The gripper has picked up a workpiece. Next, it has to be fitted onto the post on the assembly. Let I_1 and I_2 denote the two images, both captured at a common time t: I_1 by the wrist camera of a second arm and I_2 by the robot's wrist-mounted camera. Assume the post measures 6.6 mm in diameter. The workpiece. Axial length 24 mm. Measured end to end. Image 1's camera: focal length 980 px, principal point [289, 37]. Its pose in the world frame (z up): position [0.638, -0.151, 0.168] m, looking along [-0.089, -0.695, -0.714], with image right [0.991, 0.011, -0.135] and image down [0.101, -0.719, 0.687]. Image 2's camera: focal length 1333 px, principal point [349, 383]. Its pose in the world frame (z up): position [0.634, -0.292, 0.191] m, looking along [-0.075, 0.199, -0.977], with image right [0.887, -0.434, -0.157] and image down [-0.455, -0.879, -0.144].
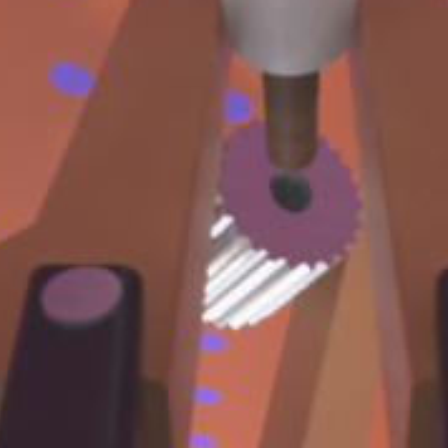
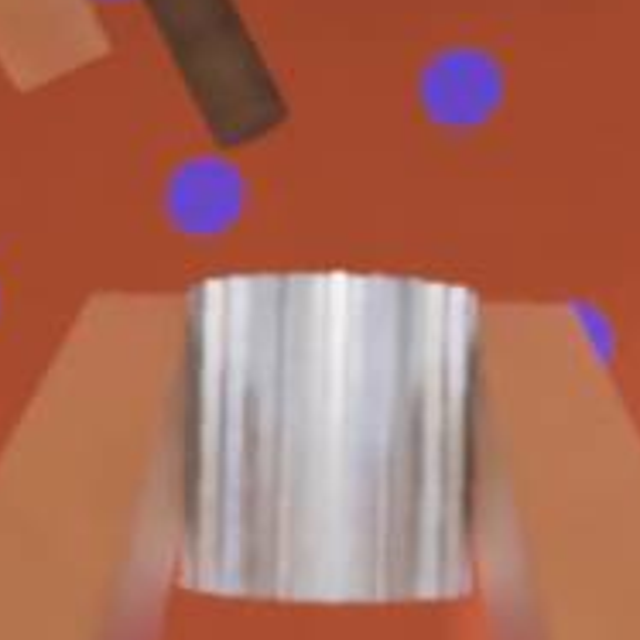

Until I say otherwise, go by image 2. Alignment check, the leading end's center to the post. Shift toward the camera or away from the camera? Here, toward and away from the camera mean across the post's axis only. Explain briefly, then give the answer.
Image 2: leading end at [333, 295], post at [253, 129]
Image 1: leading end at [291, 190], post at [291, 148]
Let g be the gap along the axis, d the offset away from image 2's camera, and s the offset to the right in image 2
s ≈ -0.4 mm
In image 2 it looks 14.9 mm out along the axis: 0.97 g + 0.24 d = 14.9
In image 1 it looks 5.9 mm out along the axis: 0.51 g - 0.86 d + 0.08 s = 5.9
Solving: g = 14.9 mm, d = 1.9 mm
Final answer: toward

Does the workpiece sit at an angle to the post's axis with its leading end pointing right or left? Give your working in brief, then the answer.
Leading end at [333, 295]
20 mm back along its center line: [327, 538]
If it were straight, that would be at [444, 511]
The difference has a component of 115.5 px left
At about 12.22 px/mm, that's 115.5 / 12.22 = 9.5 mm
Its rear end leans asin(9.5 / 20) = 28° that way, so its leading end points right
Final answer: right

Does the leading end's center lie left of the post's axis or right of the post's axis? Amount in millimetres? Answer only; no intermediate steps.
left, 0.4 mm

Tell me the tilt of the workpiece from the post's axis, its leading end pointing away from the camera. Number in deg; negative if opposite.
+3
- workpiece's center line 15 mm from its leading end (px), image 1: [245, 232]
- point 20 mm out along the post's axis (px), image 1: [293, 219]
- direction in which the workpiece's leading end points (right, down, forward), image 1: [0.46, -0.53, -0.71]
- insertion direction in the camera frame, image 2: [-0.45, -0.89, 0.04]
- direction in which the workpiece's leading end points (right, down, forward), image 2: [0.02, -1.00, 0.07]
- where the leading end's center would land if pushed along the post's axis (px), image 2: [252, 136]
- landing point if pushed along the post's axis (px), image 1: [290, 135]
